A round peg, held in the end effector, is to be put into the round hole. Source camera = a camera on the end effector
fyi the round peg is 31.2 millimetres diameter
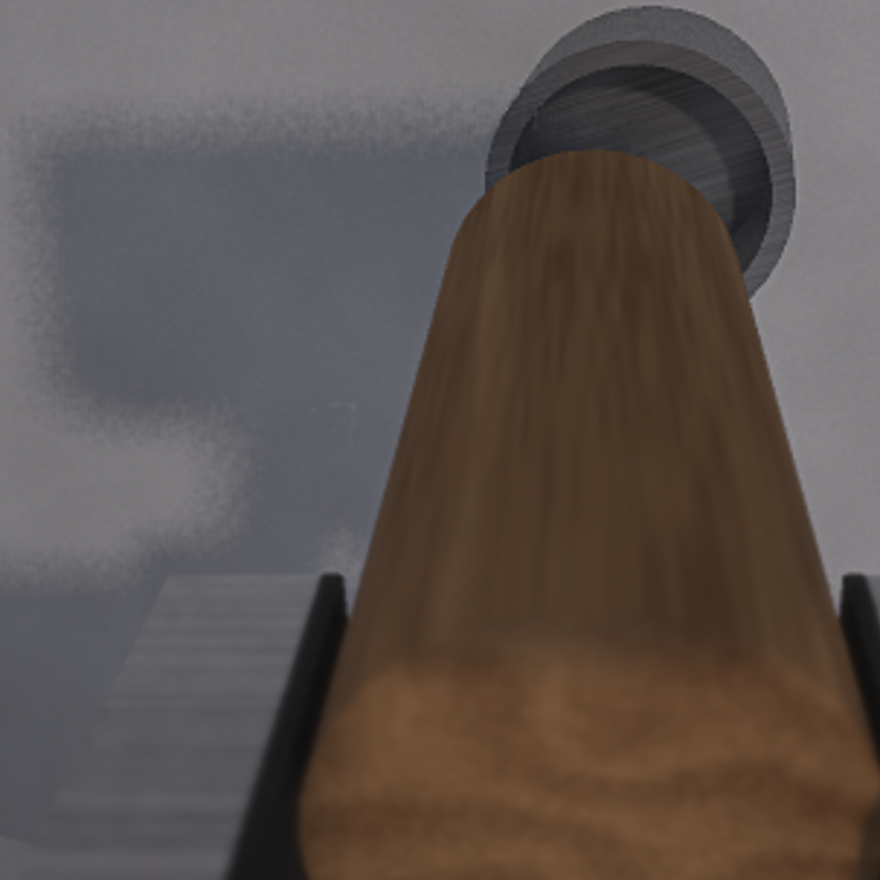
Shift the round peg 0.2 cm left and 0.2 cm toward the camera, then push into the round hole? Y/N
No. That move goes the wrong way. Tilt the round peg's rear end 6° left, pivoting on its tip. Shift the round peg 0.2 cm right and 0.2 cm toward the camera. Then push it straight in.

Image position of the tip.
[592, 294]

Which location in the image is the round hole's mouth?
[637, 198]

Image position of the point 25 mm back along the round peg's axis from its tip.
[592, 402]

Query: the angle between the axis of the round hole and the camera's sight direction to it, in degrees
19°

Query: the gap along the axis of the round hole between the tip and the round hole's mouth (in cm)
2.9 cm

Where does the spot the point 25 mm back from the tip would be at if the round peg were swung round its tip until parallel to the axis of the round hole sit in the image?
[561, 402]

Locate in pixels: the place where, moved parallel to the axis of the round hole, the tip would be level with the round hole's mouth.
[617, 206]

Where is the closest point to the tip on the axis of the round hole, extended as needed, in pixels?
[616, 285]
